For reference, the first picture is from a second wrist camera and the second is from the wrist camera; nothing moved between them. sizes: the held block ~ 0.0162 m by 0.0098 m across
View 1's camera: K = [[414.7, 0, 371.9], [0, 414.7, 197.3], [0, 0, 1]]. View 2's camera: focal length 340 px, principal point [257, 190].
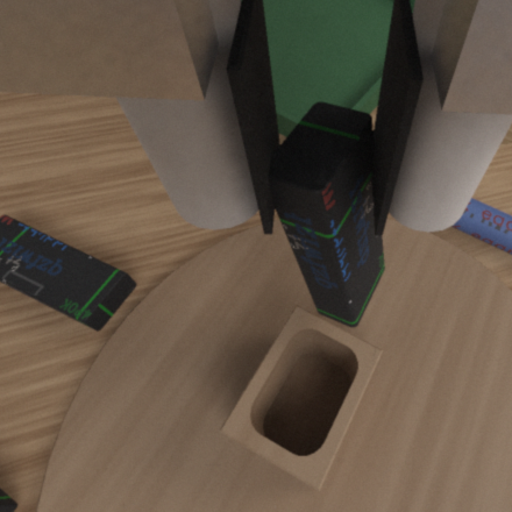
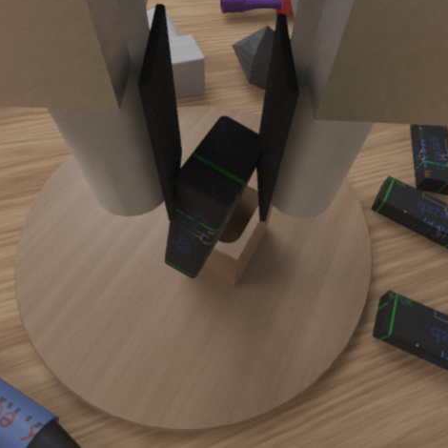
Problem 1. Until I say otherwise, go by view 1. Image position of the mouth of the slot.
[306, 387]
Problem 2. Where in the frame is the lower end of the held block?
[352, 288]
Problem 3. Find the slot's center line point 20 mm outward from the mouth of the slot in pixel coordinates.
[303, 367]
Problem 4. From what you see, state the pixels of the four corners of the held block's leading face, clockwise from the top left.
[348, 252], [386, 266], [356, 330], [315, 312]
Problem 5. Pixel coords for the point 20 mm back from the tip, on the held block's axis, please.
[340, 239]
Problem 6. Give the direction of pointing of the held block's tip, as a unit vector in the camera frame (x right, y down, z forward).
[0.07, 0.62, 0.78]
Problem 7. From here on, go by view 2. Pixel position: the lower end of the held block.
[194, 246]
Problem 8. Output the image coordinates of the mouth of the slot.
[227, 208]
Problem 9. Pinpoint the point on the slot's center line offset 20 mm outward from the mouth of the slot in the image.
[230, 172]
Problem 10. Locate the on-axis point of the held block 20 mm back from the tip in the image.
[204, 217]
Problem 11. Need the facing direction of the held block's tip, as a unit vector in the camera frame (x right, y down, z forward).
[-0.27, 0.47, 0.84]
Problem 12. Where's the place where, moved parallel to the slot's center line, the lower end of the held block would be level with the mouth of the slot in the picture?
[196, 260]
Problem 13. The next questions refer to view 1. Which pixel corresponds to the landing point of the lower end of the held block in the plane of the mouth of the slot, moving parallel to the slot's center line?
[349, 304]
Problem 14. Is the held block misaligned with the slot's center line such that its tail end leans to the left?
Yes
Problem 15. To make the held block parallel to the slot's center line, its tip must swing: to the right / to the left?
Left
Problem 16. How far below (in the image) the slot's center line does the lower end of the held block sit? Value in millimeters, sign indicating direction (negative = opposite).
-18.7
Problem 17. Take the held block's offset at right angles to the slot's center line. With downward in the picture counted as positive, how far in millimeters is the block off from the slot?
-18.7 mm
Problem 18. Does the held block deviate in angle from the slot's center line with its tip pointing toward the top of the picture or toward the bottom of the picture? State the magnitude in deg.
Down, 4.7°
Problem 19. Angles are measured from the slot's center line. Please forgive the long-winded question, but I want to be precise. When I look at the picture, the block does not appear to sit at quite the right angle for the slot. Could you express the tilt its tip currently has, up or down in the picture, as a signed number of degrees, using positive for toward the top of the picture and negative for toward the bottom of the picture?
-4.7°
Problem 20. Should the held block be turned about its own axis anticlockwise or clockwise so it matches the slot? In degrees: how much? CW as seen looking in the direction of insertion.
Clockwise, 1.1°
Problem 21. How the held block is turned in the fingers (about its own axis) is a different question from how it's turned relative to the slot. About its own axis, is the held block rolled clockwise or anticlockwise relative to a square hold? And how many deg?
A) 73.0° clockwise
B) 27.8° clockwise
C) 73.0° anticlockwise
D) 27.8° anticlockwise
B
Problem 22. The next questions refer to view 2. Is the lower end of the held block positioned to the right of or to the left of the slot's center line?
Left
